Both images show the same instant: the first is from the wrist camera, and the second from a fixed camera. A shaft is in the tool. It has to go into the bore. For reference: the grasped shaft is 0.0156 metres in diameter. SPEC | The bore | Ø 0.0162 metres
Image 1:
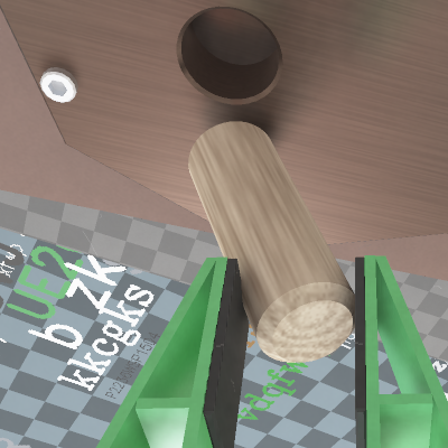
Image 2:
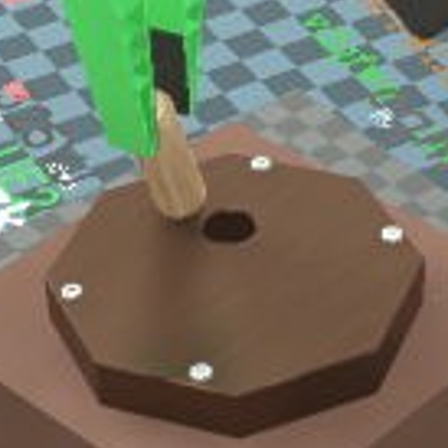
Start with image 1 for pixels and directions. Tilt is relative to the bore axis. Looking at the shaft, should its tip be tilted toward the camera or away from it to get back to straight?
toward
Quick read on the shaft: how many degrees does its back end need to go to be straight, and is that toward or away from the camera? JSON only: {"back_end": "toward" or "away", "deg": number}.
{"back_end": "away", "deg": 7}
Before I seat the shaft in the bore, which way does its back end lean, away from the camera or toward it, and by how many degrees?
Toward the camera, by 7 degrees.
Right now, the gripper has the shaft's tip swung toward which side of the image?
Left
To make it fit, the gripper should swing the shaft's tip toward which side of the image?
Right
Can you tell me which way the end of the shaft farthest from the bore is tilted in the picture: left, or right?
Right
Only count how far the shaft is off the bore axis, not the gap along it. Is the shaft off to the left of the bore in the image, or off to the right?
It's off to the right.
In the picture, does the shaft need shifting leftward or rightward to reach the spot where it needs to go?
It needs shifting leftward.
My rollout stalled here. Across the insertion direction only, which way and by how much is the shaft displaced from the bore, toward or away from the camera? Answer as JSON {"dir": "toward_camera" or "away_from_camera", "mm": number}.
{"dir": "away_from_camera", "mm": 16.7}
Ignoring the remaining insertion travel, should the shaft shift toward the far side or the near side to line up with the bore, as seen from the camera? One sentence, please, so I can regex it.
It should shift toward the near side.
